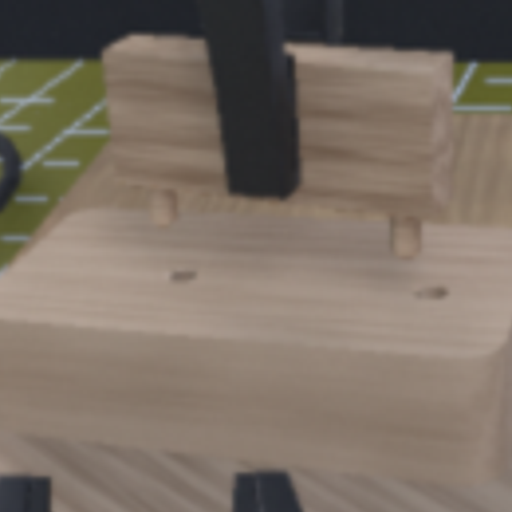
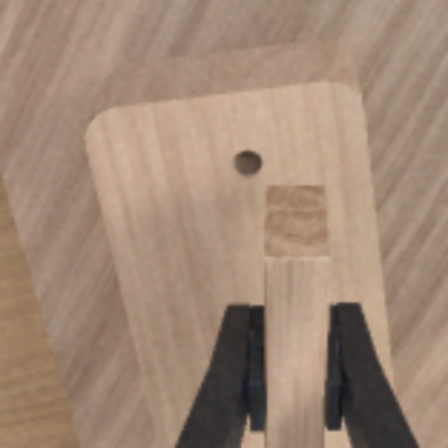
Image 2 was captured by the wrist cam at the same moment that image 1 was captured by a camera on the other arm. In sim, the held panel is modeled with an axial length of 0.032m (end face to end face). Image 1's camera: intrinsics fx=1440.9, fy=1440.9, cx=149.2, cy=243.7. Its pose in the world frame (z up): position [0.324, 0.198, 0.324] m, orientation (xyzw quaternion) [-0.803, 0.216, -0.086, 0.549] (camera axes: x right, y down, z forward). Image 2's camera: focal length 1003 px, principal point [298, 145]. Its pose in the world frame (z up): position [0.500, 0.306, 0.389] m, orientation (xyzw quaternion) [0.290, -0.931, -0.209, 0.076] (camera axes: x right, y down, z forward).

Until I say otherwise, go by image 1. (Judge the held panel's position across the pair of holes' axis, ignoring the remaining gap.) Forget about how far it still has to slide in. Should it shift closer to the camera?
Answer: No

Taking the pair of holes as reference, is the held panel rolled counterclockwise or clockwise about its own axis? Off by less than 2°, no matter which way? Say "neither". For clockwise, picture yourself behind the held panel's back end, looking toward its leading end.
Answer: clockwise

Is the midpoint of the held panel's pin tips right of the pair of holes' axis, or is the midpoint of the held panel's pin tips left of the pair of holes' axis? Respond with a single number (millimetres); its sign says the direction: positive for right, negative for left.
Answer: -3.3

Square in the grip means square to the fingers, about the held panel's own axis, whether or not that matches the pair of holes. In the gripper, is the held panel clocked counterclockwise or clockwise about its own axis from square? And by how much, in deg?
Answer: clockwise, 1°

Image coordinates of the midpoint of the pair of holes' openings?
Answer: [302, 282]

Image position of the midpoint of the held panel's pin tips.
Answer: [280, 237]

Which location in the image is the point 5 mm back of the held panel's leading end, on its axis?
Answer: [278, 209]

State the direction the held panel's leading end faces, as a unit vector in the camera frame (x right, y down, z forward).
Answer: [0.09, 0.92, 0.38]

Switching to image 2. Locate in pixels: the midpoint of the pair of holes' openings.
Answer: [264, 262]

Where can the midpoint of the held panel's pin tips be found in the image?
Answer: [292, 298]

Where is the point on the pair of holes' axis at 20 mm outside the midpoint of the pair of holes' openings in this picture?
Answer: [263, 321]

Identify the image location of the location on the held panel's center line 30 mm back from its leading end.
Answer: [294, 400]

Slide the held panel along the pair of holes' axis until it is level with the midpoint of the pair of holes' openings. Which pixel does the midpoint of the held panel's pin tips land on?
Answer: [292, 267]

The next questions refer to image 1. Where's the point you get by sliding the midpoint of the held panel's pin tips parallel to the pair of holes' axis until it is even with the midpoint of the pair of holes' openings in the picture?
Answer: [284, 295]

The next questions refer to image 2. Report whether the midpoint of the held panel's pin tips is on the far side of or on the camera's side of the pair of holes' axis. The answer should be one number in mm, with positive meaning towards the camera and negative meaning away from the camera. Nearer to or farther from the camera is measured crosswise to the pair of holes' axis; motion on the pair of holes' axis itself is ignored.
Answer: -1.1
